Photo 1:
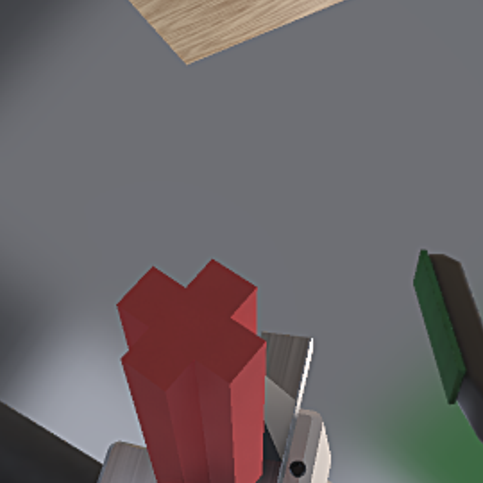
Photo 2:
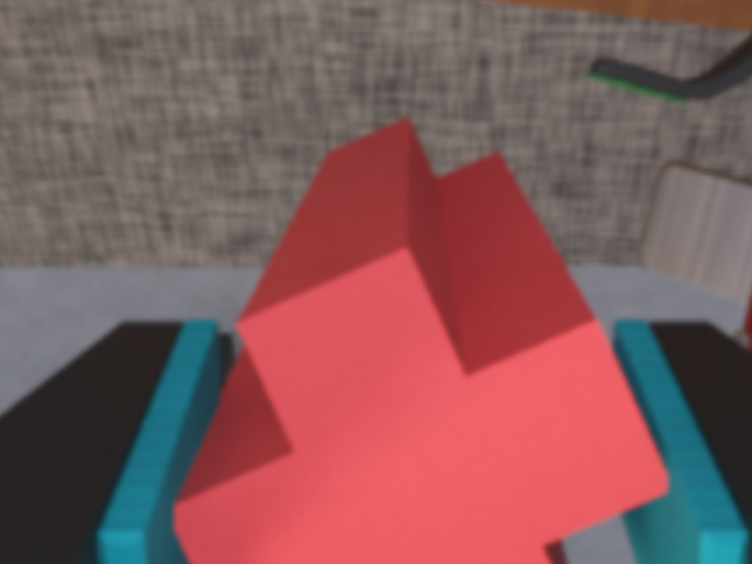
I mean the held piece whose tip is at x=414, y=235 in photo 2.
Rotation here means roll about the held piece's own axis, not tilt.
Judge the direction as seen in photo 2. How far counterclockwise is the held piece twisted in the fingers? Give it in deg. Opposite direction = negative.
24
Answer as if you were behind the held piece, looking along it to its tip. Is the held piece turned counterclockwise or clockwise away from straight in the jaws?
Counterclockwise
